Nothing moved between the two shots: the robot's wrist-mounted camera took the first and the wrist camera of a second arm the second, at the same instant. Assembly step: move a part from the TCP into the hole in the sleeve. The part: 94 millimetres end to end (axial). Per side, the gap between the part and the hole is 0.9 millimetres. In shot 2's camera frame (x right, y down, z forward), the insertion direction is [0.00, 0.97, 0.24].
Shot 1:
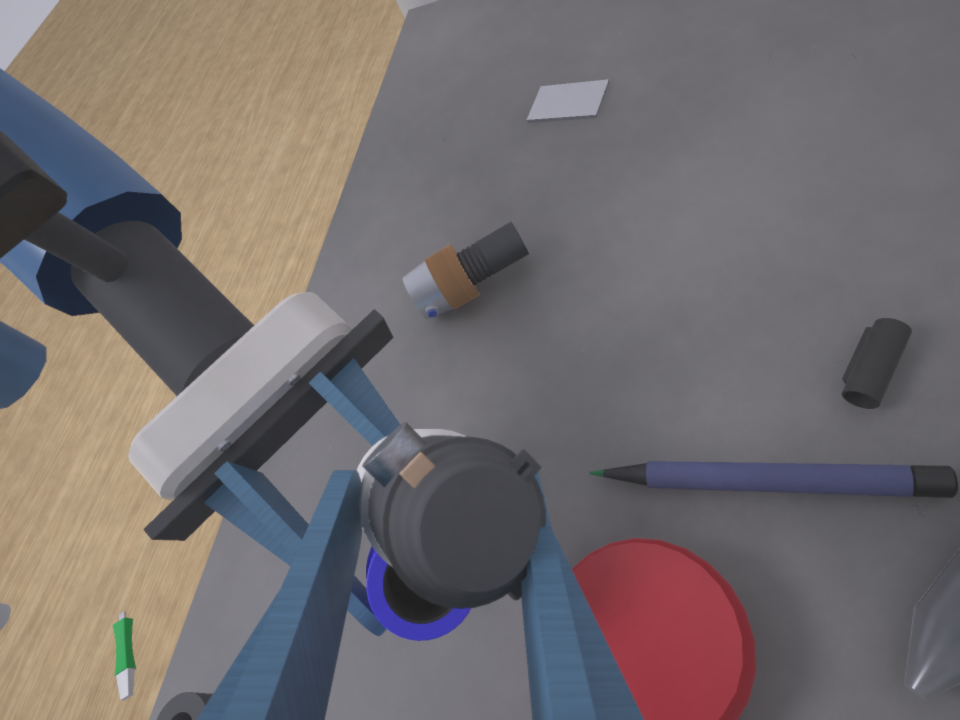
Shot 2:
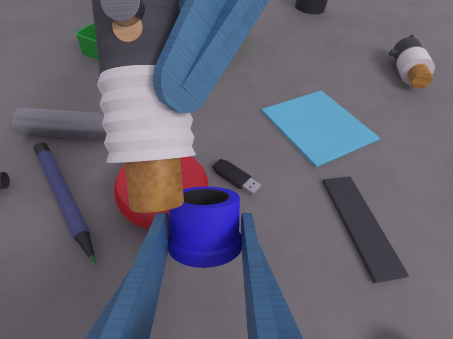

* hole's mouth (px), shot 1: [422, 582]
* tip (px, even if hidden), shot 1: [404, 484]
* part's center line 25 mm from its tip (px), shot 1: [417, 492]
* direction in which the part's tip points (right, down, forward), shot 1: [-0.26, 0.10, 0.96]
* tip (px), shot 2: [157, 206]
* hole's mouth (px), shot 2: [204, 196]
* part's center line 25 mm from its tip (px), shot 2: [151, 148]
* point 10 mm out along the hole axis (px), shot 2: [204, 178]
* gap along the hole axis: 4.6 mm
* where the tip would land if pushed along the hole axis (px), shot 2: [158, 216]
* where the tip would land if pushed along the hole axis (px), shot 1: [404, 484]

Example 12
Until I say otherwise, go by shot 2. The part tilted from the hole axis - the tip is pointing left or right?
right

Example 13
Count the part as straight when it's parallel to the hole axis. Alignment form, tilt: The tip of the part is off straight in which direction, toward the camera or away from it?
The tip is off straight by 8.0° toward the camera.

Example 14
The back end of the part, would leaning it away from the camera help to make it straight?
No

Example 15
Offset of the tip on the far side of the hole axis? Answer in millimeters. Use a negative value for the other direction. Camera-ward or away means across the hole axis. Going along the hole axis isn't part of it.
-24.2

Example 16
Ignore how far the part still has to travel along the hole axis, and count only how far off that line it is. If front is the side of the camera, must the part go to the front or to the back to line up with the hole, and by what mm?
To the back, 24.2 mm.

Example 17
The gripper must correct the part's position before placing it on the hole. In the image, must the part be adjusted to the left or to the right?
To the right

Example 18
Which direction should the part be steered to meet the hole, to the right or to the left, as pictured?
It should be steered to the right.
